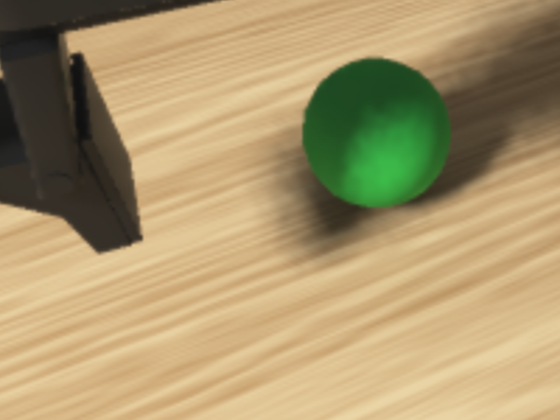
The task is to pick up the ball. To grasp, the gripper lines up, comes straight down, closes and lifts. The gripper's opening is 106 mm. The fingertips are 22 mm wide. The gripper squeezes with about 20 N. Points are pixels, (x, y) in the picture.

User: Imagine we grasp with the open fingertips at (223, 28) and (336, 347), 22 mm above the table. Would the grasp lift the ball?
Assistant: No
